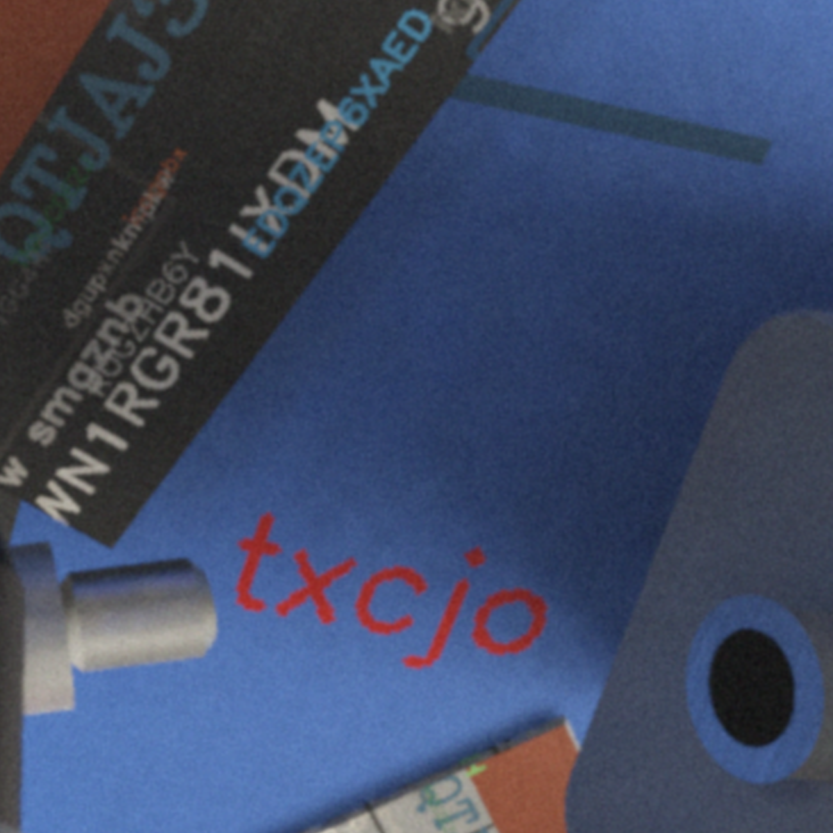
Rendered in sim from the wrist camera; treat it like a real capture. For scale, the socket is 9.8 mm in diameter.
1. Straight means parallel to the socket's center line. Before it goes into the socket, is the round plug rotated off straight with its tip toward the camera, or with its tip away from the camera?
It's rotated with its tip toward the camera.
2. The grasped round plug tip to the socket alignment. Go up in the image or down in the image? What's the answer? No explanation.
down
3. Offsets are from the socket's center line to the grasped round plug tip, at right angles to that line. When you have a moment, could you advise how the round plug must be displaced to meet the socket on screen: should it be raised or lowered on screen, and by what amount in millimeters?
Lowered, 2.0 mm
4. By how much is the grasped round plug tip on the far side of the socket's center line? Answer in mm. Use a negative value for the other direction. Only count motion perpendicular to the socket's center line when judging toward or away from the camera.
15.7
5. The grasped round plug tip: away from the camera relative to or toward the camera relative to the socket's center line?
away
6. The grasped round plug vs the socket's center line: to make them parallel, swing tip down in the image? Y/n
yes
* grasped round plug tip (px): [208, 604]
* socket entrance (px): [750, 687]
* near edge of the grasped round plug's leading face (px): [214, 606]
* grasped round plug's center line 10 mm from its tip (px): [102, 618]
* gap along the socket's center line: 41.4 mm
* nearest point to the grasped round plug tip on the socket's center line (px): [266, 634]
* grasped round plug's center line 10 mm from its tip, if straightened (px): [104, 593]
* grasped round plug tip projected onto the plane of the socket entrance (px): [628, 651]
